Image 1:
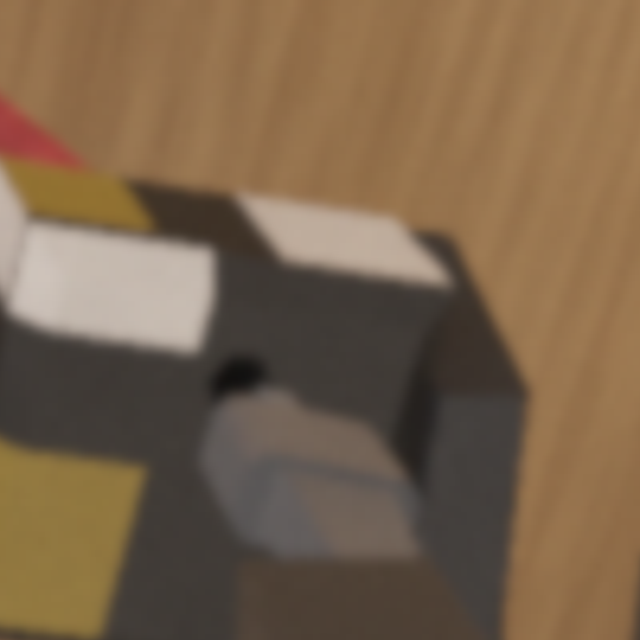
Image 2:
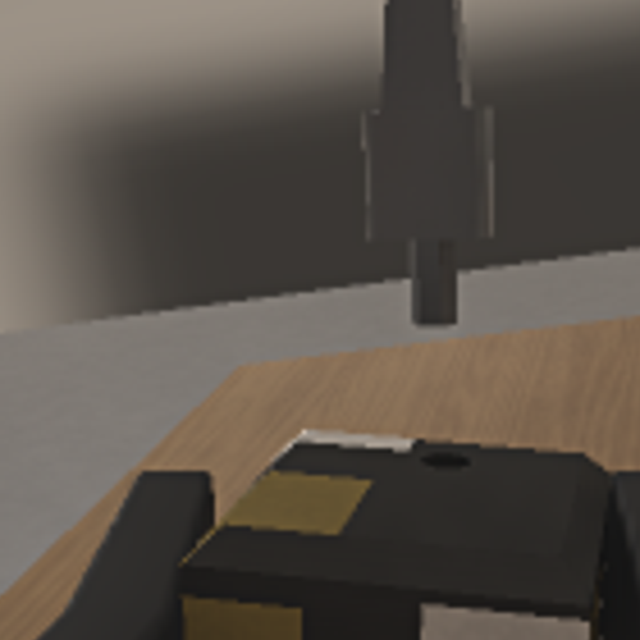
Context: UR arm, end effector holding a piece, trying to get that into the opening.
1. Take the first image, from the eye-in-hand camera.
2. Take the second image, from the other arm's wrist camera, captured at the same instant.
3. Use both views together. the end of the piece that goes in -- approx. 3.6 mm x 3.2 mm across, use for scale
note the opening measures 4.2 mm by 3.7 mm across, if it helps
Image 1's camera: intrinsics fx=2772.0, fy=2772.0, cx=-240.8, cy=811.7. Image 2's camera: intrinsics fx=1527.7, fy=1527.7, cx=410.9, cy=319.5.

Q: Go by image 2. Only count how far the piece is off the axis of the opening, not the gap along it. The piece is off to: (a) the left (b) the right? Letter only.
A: a
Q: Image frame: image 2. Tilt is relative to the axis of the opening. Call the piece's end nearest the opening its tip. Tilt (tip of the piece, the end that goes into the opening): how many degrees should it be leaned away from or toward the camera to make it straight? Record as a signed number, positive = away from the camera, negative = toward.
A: 4°
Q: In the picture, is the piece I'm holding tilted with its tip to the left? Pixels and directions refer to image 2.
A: No
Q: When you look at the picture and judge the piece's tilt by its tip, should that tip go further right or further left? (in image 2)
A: The tip should go further left.
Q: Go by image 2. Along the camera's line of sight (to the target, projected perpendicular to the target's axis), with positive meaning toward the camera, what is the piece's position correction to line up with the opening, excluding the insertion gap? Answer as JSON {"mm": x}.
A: {"mm": 2.2}
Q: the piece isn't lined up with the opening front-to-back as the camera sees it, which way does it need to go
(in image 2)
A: forward, toward the camera
